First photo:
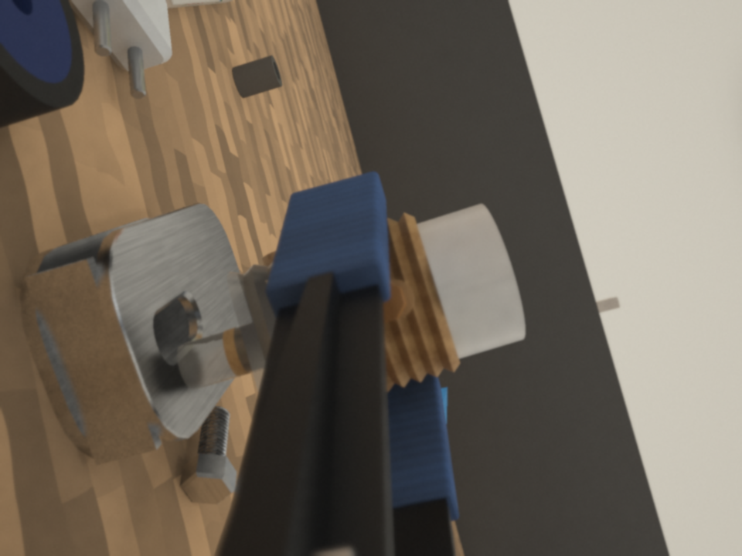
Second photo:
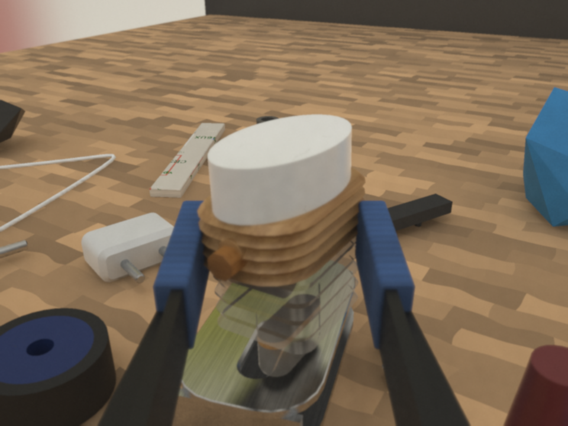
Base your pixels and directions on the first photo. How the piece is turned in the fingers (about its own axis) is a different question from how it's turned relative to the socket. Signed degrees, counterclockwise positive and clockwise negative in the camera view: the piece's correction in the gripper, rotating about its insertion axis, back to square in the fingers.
32°
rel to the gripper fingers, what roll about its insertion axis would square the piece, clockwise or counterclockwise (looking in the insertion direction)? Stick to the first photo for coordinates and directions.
counterclockwise
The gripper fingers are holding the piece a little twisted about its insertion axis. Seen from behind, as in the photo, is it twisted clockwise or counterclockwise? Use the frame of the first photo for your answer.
Clockwise
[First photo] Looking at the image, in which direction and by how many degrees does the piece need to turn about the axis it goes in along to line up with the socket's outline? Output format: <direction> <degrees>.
counterclockwise 15
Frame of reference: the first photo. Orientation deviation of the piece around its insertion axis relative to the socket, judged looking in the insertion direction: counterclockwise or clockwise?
clockwise
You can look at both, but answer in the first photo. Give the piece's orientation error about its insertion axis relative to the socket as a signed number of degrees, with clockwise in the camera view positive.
15°
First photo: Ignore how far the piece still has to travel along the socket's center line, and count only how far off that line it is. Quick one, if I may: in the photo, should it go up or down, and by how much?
Up, 10 mm
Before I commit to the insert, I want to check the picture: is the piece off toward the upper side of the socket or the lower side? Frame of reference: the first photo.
It's off toward the lower side in the picture.
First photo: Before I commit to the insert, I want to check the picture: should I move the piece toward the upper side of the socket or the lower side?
Move it toward the upper side in the picture.
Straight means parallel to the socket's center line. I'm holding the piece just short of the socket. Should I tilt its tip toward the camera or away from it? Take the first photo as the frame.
Away from the camera.
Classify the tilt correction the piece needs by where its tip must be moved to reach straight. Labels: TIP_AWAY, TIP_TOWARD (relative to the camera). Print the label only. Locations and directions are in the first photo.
TIP_AWAY
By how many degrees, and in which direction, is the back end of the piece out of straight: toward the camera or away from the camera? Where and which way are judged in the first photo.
2°, away from the camera
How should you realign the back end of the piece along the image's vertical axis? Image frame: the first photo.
Tilt it down
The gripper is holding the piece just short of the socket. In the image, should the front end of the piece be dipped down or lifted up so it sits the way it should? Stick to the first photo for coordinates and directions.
up
